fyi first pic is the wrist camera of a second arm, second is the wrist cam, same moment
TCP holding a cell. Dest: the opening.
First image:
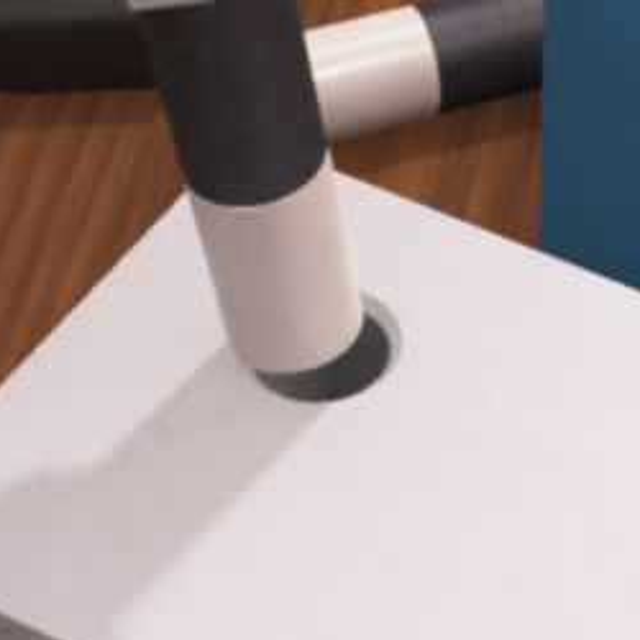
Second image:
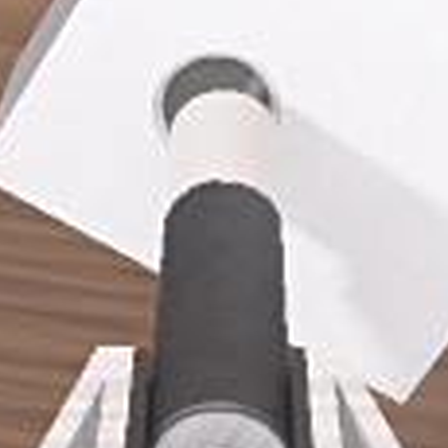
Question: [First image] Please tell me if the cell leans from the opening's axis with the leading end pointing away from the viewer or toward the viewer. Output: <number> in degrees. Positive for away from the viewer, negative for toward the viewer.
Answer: -1

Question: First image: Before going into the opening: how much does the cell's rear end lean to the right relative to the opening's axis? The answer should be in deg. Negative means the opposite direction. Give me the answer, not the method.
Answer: -7

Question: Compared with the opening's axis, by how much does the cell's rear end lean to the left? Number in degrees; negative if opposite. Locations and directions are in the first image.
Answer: 7
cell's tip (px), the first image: (295, 327)
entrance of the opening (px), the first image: (319, 342)
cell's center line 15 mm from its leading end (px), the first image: (256, 167)
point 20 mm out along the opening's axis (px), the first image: (304, 127)
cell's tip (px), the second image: (224, 135)
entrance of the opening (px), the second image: (216, 110)
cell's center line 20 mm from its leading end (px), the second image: (222, 258)
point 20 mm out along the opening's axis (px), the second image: (215, 203)
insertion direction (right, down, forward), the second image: [-0.01, -0.29, 0.96]
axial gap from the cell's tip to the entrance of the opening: 2.3 mm
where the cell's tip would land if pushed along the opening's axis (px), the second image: (224, 126)
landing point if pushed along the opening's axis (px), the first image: (297, 349)

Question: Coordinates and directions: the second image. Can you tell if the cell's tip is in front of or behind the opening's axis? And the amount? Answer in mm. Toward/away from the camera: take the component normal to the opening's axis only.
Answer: 1.7 mm behind

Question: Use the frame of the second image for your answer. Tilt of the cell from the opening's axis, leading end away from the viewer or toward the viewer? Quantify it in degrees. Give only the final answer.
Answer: 7° toward
